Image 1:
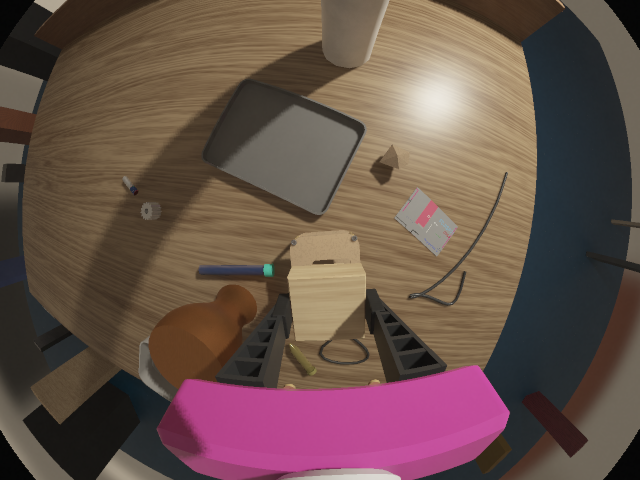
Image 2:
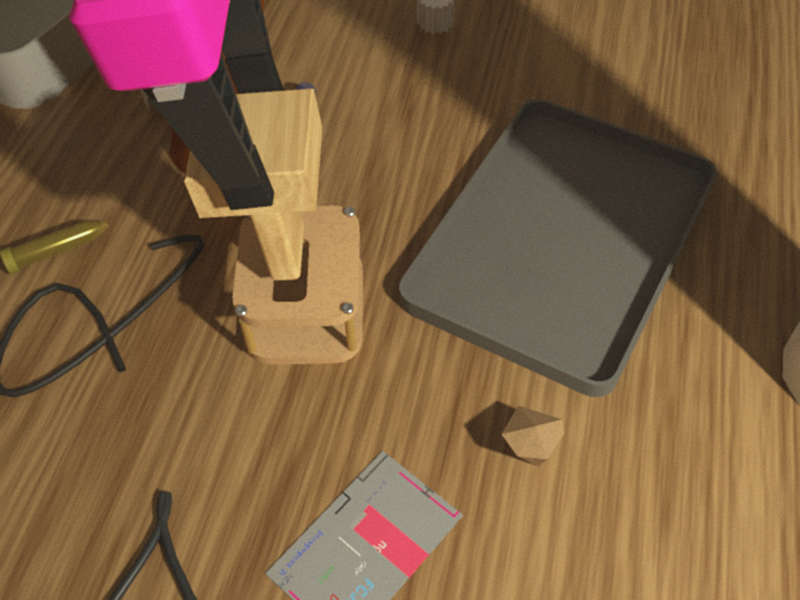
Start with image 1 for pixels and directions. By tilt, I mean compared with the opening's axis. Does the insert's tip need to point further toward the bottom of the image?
Yes
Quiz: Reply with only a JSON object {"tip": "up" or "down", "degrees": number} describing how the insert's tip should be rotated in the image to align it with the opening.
{"tip": "down", "degrees": 5}
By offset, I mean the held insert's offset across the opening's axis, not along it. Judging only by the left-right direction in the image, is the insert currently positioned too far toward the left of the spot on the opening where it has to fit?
Yes
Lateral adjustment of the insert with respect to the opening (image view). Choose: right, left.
Right
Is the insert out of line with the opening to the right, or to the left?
left
